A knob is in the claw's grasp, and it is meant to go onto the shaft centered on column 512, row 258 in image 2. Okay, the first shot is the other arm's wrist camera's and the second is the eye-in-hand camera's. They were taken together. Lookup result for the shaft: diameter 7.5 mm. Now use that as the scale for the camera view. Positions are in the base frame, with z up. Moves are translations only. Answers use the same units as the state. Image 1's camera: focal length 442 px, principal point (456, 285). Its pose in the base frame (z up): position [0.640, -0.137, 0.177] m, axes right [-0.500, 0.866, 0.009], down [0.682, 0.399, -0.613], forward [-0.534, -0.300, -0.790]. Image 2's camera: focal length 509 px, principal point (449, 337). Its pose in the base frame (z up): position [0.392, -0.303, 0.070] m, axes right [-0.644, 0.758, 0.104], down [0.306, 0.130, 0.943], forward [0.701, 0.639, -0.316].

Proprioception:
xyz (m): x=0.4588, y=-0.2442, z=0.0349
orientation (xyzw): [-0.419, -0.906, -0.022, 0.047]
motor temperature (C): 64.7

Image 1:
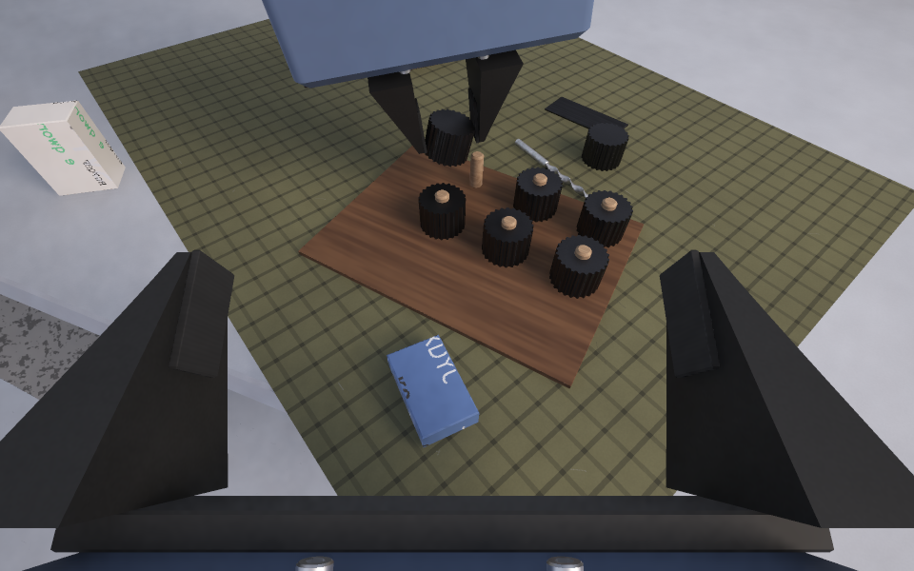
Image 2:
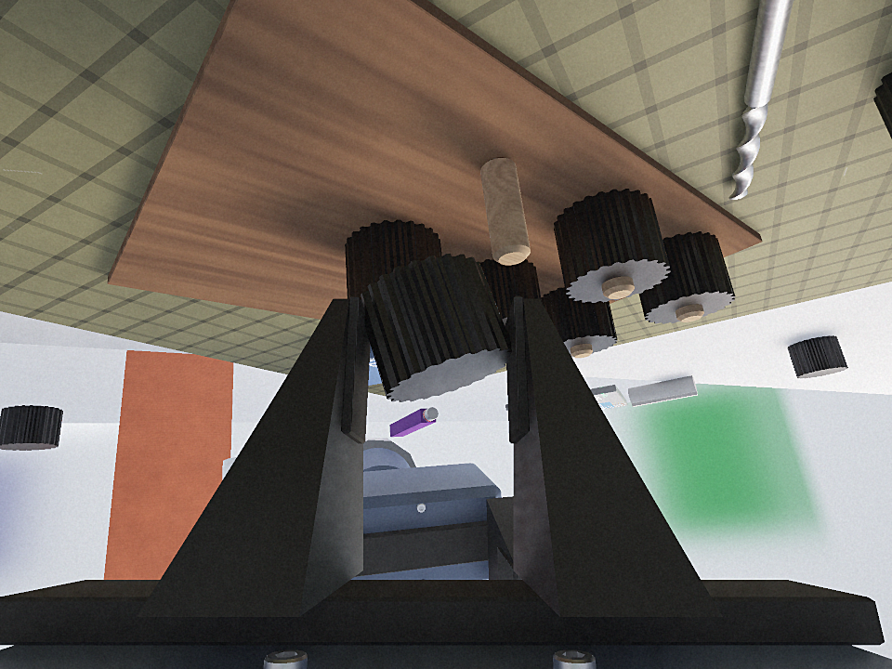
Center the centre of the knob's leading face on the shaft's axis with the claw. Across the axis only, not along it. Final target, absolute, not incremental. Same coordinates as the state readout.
x=0.4460, y=-0.2308, z=0.0349
